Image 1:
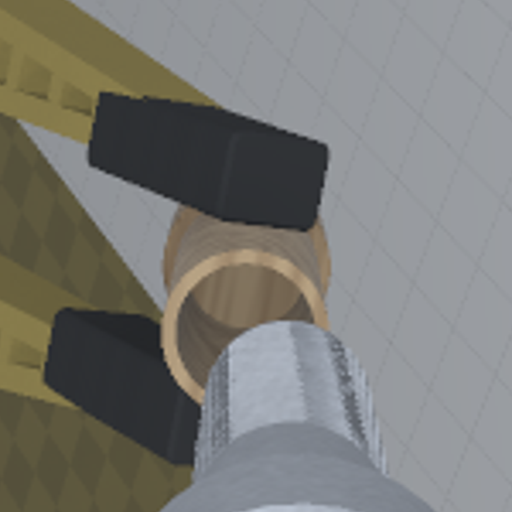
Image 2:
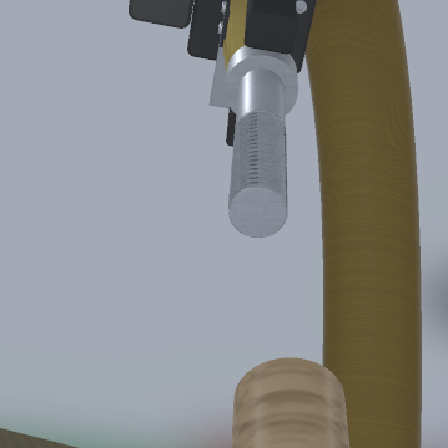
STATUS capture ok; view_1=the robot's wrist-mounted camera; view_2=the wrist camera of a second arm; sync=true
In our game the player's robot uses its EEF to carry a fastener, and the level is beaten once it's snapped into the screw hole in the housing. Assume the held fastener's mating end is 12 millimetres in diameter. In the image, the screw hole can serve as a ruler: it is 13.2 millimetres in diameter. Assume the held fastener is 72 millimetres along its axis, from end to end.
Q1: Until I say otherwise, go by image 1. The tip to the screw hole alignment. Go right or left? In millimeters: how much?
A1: 3 mm left
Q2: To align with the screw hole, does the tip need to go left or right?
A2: Left
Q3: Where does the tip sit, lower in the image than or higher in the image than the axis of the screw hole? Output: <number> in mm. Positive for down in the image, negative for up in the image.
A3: -5
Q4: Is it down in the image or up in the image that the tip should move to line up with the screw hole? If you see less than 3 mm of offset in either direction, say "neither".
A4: Down
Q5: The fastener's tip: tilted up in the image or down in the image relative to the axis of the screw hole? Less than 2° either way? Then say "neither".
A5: neither
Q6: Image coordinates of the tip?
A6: (286, 399)
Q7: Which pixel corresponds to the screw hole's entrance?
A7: (245, 333)
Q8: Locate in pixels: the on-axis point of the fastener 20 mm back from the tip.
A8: (289, 460)
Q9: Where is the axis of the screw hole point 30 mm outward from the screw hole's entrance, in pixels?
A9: (244, 394)
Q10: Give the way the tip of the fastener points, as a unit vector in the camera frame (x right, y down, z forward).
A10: [0.01, -0.02, 1.00]
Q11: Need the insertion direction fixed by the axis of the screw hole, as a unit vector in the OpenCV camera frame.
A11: [0.01, -0.02, 1.00]
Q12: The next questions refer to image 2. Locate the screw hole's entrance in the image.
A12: (289, 400)
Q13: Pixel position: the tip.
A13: (258, 213)
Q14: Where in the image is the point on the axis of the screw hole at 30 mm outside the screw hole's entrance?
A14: (286, 281)
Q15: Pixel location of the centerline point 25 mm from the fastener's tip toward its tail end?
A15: (259, 155)
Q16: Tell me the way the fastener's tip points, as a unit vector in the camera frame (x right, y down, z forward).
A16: [0.00, 0.53, -0.85]
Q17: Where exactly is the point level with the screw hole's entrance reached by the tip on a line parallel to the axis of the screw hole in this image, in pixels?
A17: (252, 412)
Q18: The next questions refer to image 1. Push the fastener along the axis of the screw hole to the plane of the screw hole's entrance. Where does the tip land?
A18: (278, 283)
